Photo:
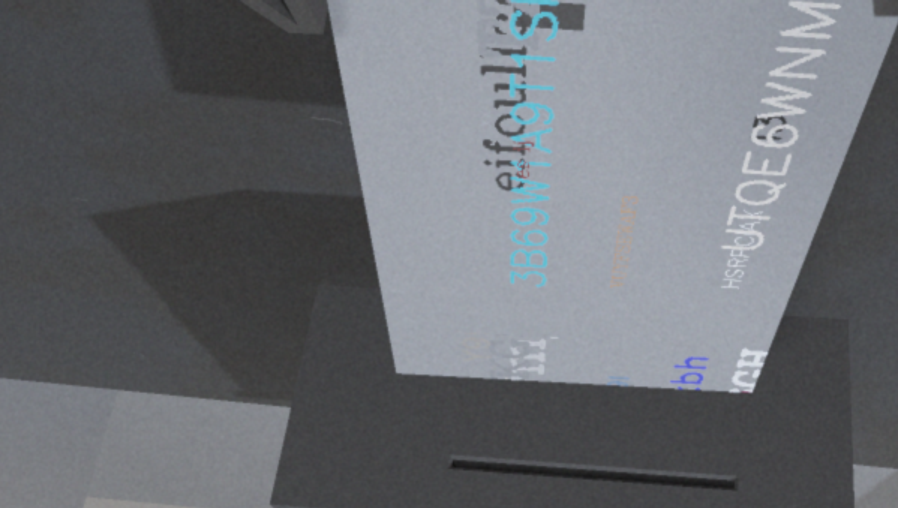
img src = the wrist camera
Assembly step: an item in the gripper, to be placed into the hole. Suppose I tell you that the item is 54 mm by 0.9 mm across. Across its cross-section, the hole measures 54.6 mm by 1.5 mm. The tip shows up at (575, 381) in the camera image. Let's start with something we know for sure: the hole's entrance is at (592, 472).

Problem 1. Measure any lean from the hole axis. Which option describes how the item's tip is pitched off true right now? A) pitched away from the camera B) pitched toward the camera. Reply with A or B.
B
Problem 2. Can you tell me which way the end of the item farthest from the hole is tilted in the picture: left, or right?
Right
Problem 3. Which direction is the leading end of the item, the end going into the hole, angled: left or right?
left
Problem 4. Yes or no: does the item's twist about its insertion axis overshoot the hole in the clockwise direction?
No
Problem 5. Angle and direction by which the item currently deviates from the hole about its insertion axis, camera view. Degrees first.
3° counterclockwise
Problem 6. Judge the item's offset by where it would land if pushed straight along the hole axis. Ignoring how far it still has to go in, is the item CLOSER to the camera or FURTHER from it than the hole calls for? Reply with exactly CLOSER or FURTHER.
FURTHER
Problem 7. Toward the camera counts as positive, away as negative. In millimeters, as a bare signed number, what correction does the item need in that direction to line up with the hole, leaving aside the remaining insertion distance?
2
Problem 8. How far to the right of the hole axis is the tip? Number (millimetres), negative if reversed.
-2
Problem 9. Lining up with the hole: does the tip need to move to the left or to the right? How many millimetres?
right, 2 mm
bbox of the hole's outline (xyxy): [455, 458, 730, 486]
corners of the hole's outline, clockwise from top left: (456, 458), (730, 479), (730, 486), (455, 466)
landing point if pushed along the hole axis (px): (580, 465)
